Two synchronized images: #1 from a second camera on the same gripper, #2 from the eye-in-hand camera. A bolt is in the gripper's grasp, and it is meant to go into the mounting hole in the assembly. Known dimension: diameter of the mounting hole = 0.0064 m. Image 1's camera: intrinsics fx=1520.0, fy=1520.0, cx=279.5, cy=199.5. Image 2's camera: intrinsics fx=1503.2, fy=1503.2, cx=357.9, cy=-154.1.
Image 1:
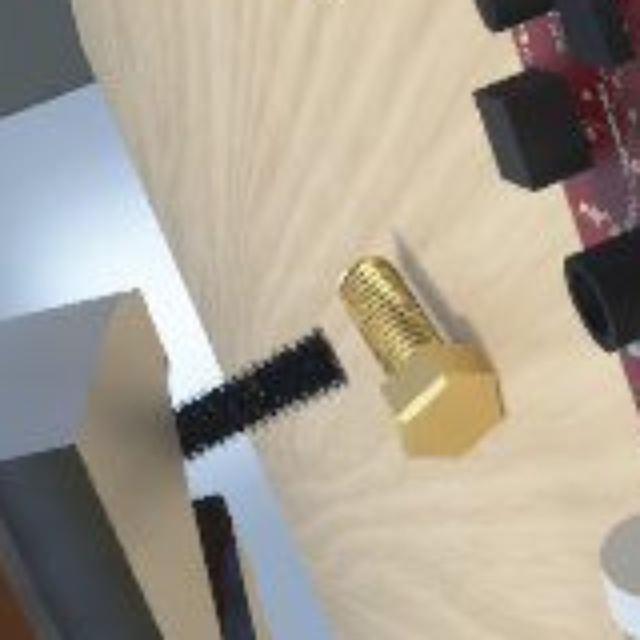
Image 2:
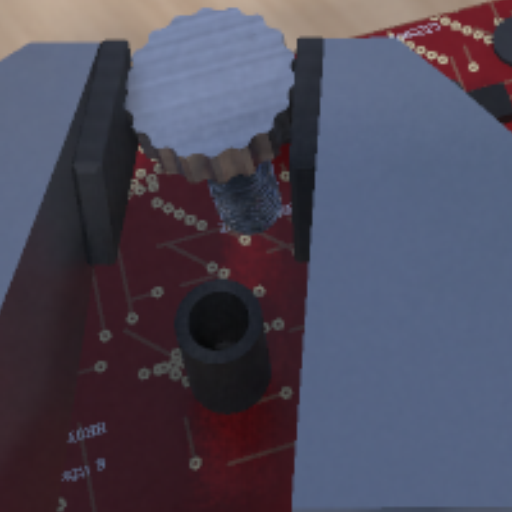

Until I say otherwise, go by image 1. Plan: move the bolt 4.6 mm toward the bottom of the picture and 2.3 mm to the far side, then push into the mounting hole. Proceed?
Not yet. Swing the bolt's rear end 4° toward the top of the picture and 2° to the near side, pivoting on its tip. Then make that move, and slide it straight in.
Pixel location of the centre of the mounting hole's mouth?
(589, 304)
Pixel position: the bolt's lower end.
(334, 355)
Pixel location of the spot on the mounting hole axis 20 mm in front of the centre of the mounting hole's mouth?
(380, 395)
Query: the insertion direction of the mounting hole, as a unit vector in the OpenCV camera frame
[0.92, -0.38, 0.13]
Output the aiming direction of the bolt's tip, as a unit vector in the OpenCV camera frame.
[0.89, -0.45, 0.10]
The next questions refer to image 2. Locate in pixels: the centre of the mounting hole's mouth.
(218, 320)
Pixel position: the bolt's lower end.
(251, 207)
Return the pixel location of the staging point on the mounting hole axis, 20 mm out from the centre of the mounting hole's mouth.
(198, 230)
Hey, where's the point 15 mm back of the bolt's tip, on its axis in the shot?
(223, 124)
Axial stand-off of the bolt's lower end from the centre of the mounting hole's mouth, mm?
22.6 mm
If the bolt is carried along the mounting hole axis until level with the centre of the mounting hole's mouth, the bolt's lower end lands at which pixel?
(267, 311)
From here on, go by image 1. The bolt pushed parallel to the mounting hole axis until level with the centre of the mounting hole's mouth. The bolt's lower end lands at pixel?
(574, 252)
